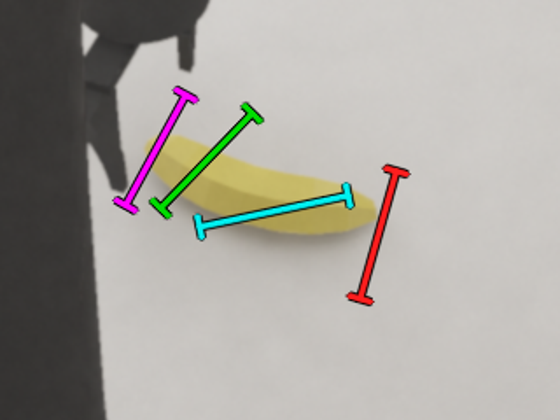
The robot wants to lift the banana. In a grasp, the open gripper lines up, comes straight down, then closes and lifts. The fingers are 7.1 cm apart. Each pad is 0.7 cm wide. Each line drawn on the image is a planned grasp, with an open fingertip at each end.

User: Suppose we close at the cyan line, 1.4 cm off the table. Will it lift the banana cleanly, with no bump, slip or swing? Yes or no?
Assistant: No
